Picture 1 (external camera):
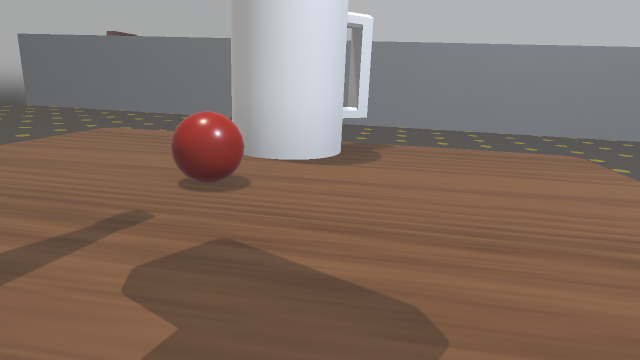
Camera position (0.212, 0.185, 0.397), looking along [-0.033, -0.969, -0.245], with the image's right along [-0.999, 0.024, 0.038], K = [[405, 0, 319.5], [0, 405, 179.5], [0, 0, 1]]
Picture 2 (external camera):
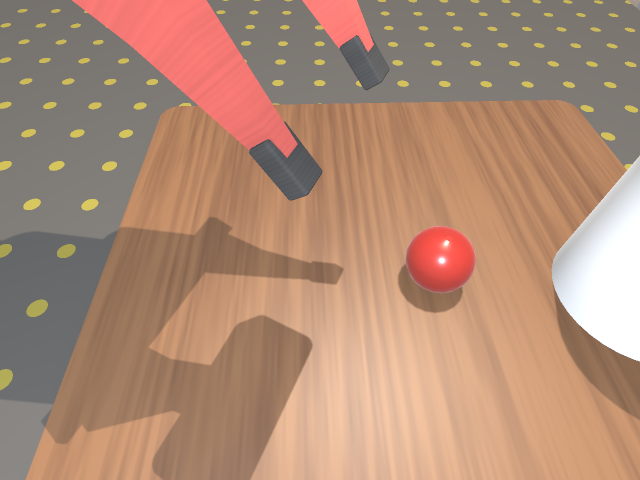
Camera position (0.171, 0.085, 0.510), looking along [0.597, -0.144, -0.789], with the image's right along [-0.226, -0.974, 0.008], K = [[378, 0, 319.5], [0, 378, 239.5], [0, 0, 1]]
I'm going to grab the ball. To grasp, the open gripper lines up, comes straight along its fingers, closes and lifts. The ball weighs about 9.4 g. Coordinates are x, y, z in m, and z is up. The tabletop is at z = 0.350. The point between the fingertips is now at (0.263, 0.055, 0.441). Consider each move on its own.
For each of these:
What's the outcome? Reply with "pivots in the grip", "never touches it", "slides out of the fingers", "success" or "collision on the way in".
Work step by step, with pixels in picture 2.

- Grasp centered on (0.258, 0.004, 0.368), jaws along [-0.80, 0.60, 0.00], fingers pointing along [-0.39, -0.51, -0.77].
Open fingertips: (434, 293) and (456, 218)
Their height above the table: 0.018 m
Way in: clear.
The fingers overlap it by 0.015 m from their tips.
Width at the pads: 0.030 m
Once gripped, the pads press on it about 10° from head-on.
Weight: about 9.4 g
Center of mass: (439, 259)
The pads can hold that.
Answer: success

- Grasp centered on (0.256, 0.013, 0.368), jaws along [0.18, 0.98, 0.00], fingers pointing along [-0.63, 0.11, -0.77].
Open fingertips: (378, 260) and (480, 257)
Their height above the table: 0.018 m
Way in: clear.
The fingers overlap it by 0.014 m from their tips.
Width at the pads: 0.030 m
Once gripped, the pads press on it about 15° from head-on.
Weight: about 9.4 g
Center of mass: (439, 259)
The pads can hold that.
Answer: success

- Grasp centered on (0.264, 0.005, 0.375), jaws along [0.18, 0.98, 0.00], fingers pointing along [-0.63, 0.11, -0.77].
Open fingertips: (392, 235) and (493, 232)
Their height above the table: 0.025 m
Way in: clear.
The fingers overlap it by 0.004 m from their tips.
They meet a corner or a slope.
That's too steep for friction to hold.
Answer: slides out of the fingers

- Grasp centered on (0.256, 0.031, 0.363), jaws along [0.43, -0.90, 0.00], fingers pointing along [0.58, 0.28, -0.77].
Open fingertips: (351, 301) and (424, 247)
Their height above the table: 0.013 m
Way in: a finger hits the ball at (463, 249).
Answer: collision on the way in
